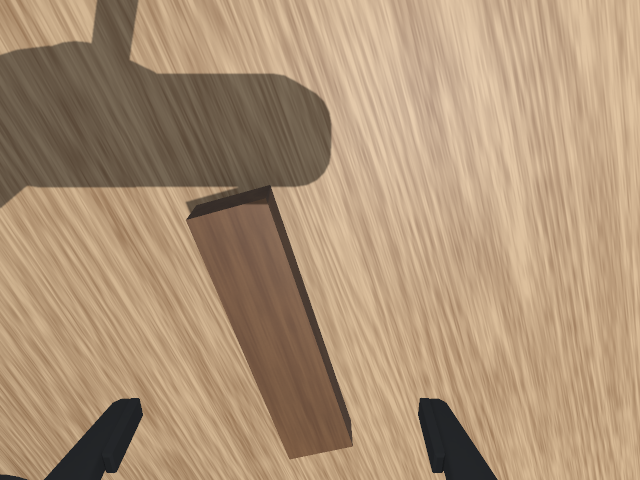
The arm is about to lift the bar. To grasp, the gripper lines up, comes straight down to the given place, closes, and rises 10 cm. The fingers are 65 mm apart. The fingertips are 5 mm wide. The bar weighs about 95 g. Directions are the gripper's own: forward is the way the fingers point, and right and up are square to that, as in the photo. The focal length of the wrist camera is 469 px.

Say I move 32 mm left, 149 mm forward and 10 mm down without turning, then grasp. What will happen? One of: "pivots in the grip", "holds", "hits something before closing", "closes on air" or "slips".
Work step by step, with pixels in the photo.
Open fingertips: (183, 216) and (304, 216)
Their height above the table: 6 mm
Way in: clear.
The fingers overlap it by 16 mm from their tips.
Width at the pads: 44 mm
Once gripped, the pads press on it about 15° from head-on.
Weight: about 95 g
Center of mass: (280, 335), 76 mm horizontally from the middle of where it's gripped
The pads can hold that.
Answer: holds
